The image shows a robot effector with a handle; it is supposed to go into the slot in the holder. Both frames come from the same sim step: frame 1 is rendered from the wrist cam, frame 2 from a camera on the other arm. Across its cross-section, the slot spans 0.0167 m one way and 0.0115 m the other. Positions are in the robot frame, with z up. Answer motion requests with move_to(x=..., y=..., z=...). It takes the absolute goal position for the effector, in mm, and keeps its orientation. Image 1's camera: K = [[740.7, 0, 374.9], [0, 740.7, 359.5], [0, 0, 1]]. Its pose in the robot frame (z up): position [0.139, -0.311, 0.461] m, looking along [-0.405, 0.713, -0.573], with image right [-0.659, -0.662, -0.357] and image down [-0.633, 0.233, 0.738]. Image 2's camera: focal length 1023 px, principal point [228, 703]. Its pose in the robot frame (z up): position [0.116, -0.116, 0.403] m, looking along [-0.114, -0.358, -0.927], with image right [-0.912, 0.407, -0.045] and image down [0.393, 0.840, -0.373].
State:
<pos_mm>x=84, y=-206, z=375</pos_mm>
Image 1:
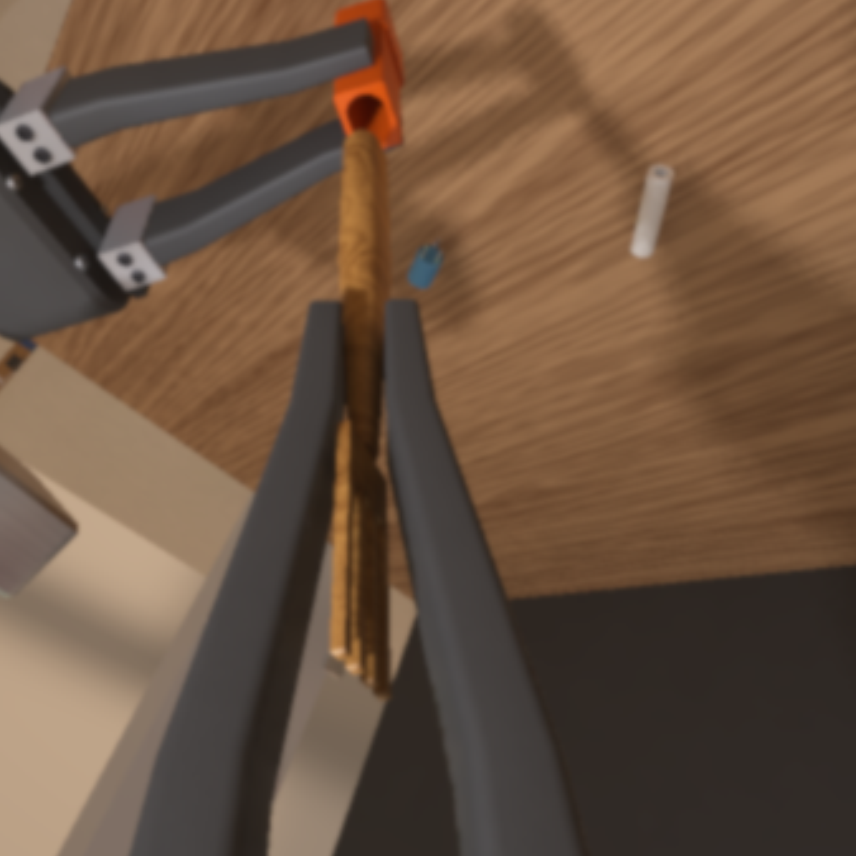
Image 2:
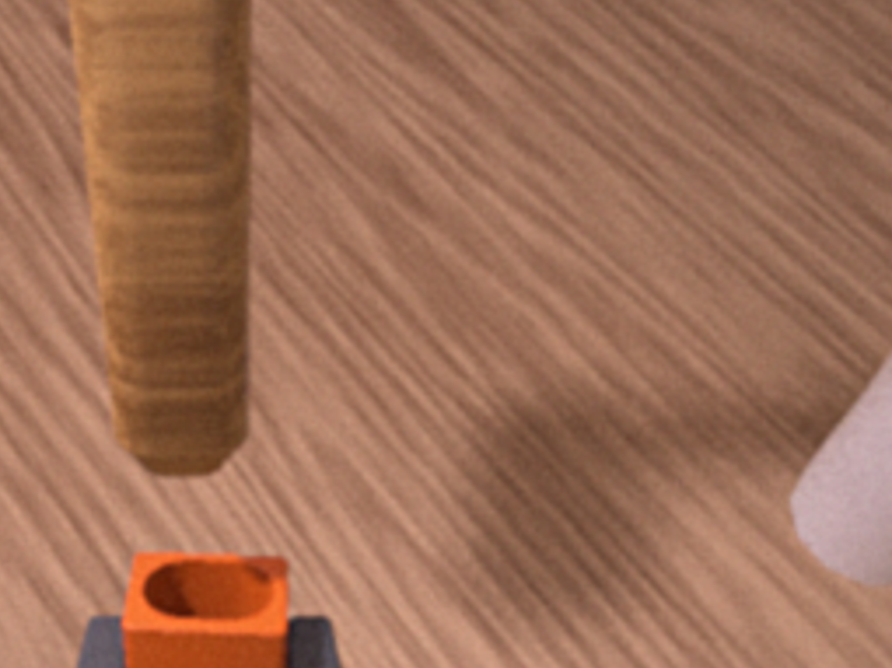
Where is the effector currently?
x=84, y=-206, z=375
